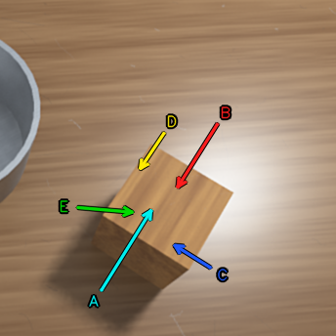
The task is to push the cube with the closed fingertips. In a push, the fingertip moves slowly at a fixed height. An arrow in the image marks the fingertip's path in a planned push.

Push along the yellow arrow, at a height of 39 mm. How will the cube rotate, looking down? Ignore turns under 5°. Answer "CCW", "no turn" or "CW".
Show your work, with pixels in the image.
The push goes from [164, 133] to [140, 168].
In the image, it goes mostly down.
The center of mass is at [157, 219]. Projected to the push's height, it's at [162, 212].
The push's line passes left of the center of mass.
Pushing down, left of the center of mass, turns it counterclockwise.
Answer: CCW
